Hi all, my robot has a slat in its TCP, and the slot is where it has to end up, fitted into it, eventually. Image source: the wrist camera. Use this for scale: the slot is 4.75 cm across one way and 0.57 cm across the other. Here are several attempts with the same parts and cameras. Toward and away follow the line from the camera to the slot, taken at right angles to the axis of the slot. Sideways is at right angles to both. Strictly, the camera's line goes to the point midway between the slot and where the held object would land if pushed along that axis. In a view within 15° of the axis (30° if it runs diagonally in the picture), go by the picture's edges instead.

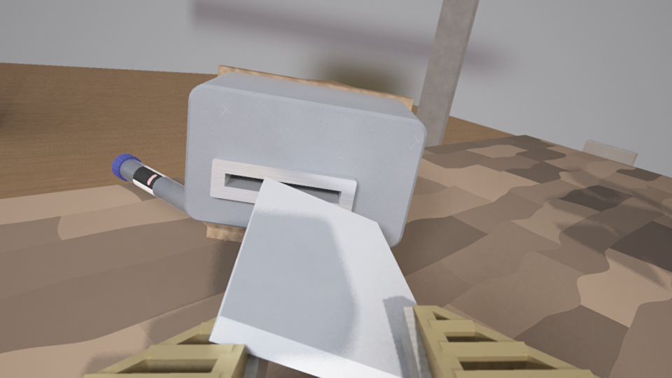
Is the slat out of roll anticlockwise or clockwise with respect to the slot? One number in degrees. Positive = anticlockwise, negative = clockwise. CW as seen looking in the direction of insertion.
-15
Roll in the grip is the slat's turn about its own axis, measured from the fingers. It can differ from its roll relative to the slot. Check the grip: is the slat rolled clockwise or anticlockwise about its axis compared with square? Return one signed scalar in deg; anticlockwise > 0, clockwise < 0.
-25
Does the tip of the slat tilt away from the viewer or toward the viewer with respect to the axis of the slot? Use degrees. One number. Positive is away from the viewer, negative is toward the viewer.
+6
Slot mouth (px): (283, 188)

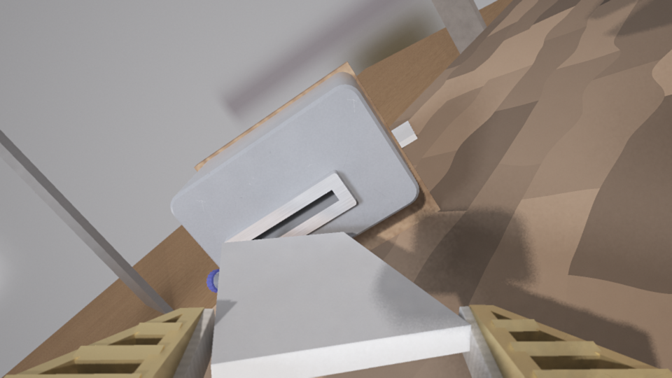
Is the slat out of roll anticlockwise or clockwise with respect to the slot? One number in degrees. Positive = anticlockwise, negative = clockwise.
-33
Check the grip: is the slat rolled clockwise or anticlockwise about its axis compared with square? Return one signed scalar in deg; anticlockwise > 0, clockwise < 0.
+2
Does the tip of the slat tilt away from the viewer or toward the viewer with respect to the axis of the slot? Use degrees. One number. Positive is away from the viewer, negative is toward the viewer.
+18
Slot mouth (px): (288, 223)

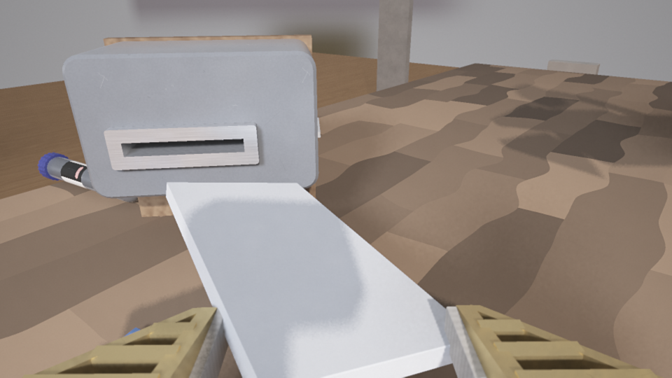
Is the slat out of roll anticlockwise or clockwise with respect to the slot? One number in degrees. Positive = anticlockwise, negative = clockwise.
-12
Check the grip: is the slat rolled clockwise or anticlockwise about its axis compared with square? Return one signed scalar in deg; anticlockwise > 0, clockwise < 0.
-12
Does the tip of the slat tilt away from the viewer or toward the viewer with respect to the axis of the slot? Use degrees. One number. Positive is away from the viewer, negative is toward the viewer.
+11
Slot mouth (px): (184, 147)
